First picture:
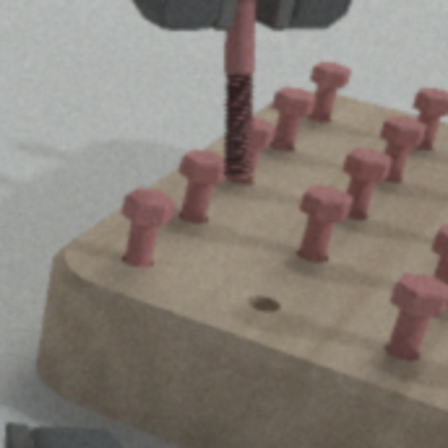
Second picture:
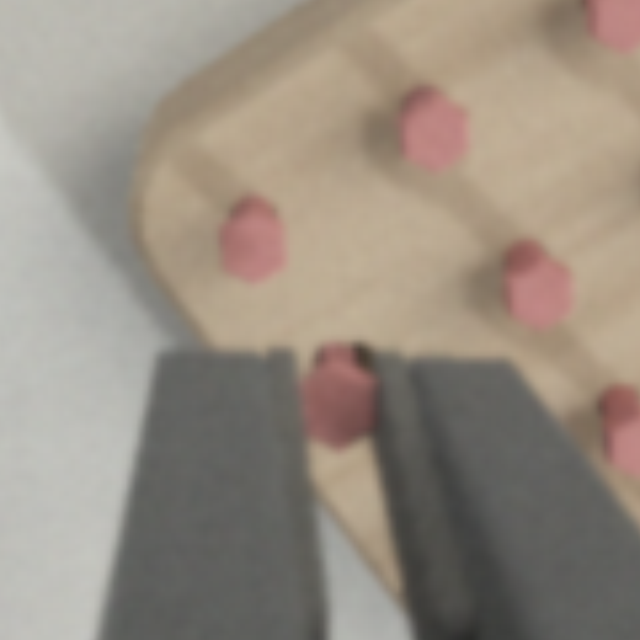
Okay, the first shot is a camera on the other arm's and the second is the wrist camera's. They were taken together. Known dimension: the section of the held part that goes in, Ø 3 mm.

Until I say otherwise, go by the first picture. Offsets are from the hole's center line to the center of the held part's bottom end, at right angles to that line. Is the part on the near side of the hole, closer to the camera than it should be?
No

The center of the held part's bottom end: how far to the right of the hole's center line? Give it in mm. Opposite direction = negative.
-6

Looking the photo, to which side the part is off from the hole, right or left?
Left

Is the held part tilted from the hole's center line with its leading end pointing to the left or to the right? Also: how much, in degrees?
Right, 12 degrees

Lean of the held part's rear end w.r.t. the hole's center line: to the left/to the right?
Left

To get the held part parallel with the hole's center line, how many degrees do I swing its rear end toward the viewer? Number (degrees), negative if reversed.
11

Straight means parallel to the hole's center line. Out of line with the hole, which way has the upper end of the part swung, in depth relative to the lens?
Away from the lens

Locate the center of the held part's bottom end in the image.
(238, 175)

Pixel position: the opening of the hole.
(263, 303)

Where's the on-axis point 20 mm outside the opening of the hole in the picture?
(310, 120)

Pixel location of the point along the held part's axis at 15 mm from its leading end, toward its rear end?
(240, 22)

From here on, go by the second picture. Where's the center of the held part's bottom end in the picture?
(333, 361)

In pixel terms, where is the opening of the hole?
(357, 362)

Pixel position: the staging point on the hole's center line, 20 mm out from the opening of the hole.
(374, 486)

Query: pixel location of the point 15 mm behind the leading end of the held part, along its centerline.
(335, 396)

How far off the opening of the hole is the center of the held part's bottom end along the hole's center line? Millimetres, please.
12 mm

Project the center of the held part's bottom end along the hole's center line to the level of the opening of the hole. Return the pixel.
(326, 295)

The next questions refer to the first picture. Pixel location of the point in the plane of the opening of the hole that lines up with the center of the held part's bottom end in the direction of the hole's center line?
(213, 281)
